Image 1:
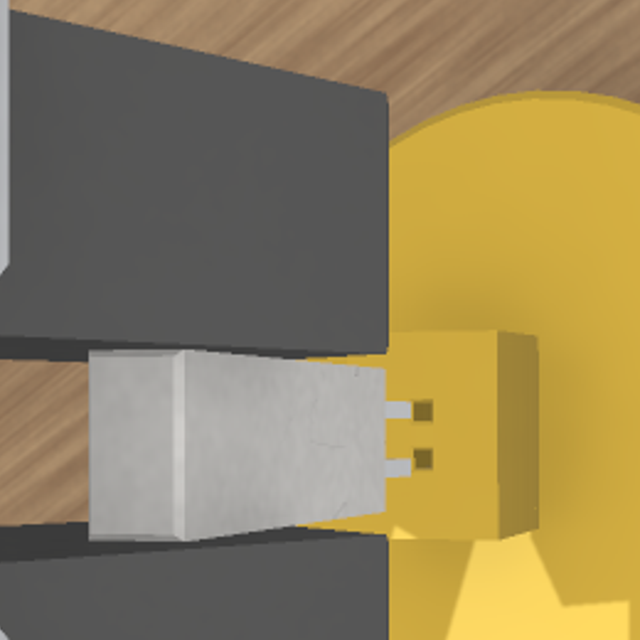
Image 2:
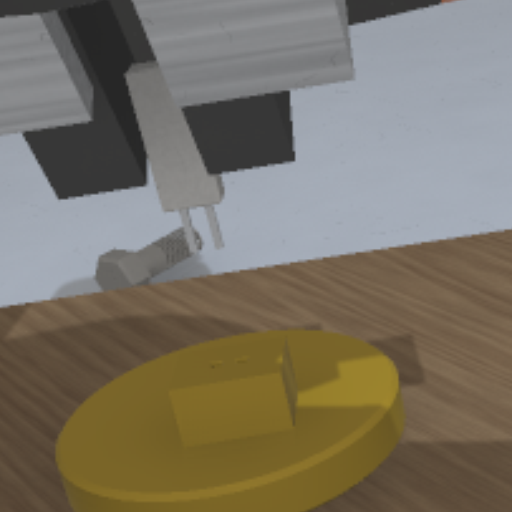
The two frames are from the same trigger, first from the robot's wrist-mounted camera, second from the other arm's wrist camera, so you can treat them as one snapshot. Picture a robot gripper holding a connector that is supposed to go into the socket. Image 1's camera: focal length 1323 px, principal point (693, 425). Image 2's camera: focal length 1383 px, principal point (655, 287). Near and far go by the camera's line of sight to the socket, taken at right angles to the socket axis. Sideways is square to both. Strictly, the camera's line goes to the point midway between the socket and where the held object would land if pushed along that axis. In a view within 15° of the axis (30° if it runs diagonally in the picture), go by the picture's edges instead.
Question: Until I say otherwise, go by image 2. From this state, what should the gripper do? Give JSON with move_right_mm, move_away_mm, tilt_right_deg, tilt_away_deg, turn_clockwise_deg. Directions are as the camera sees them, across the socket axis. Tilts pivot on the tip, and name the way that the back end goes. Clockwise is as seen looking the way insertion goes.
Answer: {"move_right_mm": -0.8, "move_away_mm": -5.5, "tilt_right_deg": 1, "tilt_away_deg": -1, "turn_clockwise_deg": 0}
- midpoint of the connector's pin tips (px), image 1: (402, 438)
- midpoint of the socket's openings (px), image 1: (421, 435)
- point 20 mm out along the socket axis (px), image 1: (281, 445)
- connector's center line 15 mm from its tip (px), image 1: (279, 441)
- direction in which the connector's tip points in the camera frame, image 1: [0.20, 0.00, 0.98]
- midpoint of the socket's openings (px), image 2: (228, 362)
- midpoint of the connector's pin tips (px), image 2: (207, 249)
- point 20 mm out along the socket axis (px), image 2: (196, 233)
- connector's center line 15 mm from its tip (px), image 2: (180, 149)
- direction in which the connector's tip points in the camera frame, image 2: [0.11, 0.91, 0.40]
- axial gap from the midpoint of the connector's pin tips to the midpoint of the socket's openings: 15.4 mm
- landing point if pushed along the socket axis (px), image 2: (231, 345)
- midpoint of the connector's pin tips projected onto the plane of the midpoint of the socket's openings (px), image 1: (492, 432)
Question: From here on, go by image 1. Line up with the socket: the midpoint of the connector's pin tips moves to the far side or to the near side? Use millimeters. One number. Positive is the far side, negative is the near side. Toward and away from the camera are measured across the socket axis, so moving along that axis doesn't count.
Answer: 5.6
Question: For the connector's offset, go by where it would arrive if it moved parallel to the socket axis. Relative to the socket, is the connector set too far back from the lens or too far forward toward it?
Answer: Too far forward toward the lens, 5.6 mm.
